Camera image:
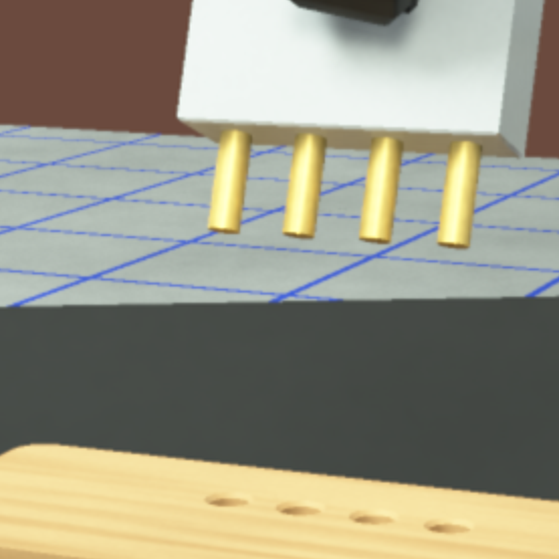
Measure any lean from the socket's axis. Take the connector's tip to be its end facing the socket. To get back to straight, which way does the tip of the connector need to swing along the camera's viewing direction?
Away from the camera

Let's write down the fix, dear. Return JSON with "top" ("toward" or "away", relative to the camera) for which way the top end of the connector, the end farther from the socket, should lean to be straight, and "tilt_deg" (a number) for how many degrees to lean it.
{"top": "toward", "tilt_deg": 21}

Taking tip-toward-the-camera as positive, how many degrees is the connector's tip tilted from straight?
21 degrees

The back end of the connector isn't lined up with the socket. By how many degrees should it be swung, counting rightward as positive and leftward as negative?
-8°

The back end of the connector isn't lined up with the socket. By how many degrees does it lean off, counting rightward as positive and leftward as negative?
+8°

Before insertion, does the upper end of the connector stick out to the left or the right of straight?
right
